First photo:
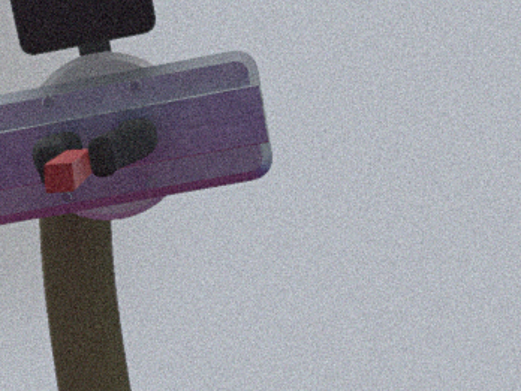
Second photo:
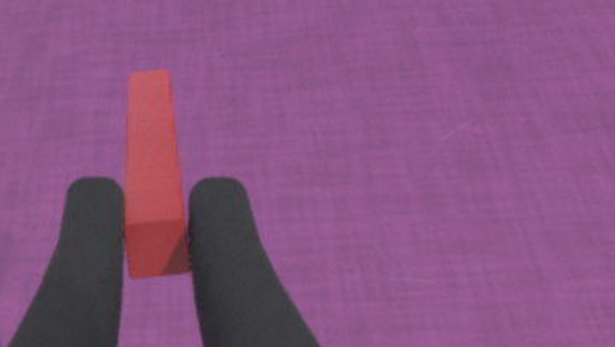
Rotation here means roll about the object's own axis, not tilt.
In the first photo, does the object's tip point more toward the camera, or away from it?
Toward
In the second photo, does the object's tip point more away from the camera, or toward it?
Away
